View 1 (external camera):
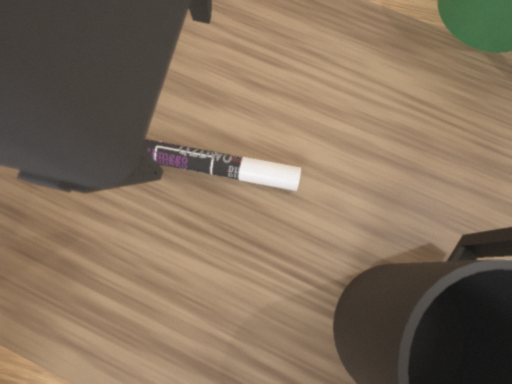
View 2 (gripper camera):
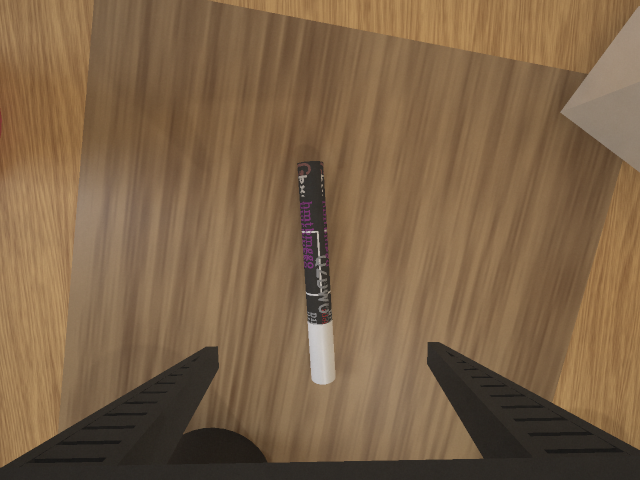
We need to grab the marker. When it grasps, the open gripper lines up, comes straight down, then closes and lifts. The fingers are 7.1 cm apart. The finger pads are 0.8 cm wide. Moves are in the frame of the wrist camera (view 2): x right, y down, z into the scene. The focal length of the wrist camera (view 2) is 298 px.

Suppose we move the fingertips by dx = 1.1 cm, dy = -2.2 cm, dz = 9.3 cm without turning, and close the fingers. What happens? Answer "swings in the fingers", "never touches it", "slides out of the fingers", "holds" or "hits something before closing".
holds

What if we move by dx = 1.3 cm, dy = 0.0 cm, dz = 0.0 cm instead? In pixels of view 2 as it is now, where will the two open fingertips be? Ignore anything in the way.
(257, 357) and (466, 353)

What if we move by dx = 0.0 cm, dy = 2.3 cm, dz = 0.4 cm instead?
(222, 418) and (423, 414)
